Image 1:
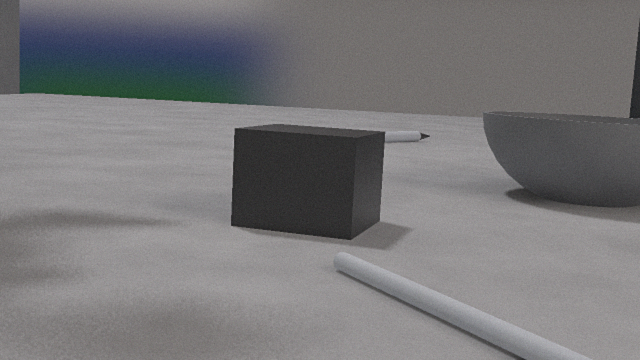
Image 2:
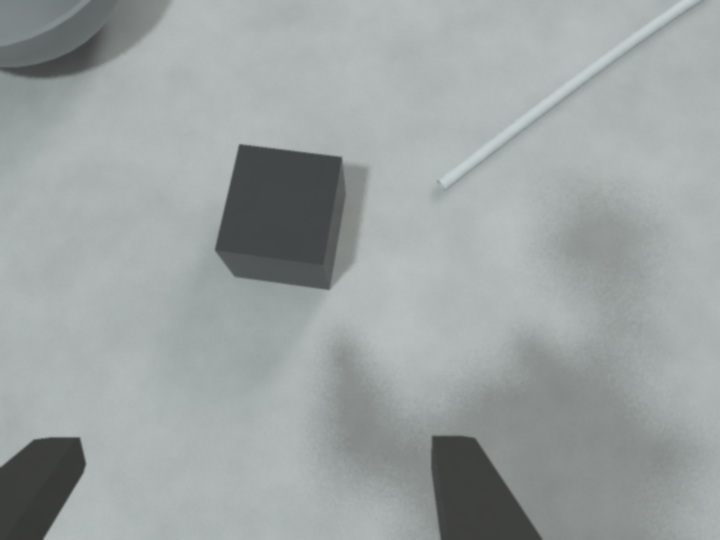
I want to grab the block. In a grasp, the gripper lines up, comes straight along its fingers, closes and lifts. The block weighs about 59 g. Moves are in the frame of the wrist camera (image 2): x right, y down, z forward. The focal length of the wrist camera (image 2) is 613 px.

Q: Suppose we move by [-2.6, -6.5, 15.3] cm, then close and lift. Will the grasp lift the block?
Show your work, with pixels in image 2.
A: Open fingertips: [183, 192] and [328, 190]
Their height above the table: 1.2 cm
Way in: a finger hits the block at [331, 220].
Answer: No.

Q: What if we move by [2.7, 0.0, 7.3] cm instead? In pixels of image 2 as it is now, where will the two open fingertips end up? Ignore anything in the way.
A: [285, 378] and [494, 377]

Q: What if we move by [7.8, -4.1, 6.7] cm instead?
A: [458, 240] and [675, 238]
